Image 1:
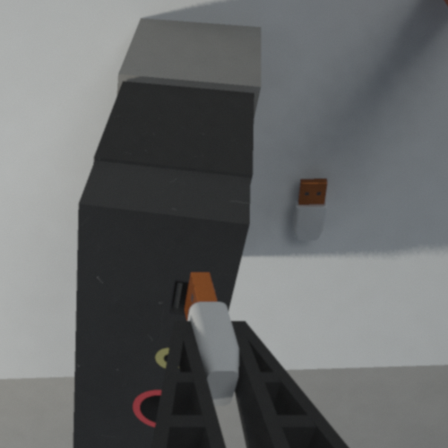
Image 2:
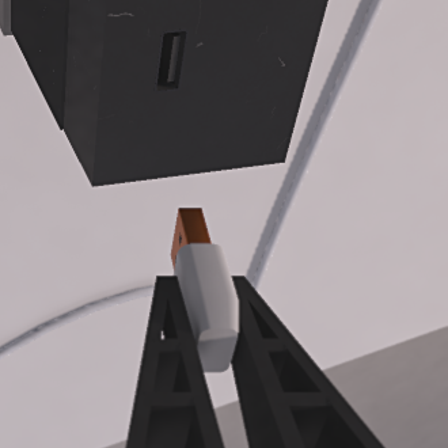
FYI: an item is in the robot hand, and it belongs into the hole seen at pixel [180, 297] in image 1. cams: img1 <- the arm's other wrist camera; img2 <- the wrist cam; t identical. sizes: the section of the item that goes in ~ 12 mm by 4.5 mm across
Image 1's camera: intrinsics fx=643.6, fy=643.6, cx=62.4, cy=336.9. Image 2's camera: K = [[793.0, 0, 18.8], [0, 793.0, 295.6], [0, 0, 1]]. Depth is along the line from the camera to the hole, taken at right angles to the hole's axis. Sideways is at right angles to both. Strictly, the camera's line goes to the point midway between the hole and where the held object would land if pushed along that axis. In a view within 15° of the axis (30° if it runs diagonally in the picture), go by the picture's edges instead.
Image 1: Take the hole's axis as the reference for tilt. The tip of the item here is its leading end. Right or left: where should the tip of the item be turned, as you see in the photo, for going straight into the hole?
right

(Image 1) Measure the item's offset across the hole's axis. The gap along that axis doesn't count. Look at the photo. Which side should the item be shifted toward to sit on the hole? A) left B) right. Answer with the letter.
A

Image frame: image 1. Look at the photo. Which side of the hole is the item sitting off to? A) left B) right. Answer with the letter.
B

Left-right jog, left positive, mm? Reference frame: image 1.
3.9 mm

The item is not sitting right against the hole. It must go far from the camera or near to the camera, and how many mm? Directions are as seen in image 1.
Far from the camera, by 23.1 mm.

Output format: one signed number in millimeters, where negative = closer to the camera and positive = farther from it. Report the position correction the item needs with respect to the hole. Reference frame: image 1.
23.1

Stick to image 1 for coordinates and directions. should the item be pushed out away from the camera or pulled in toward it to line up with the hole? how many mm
pushed out away from the camera, 23.1 mm
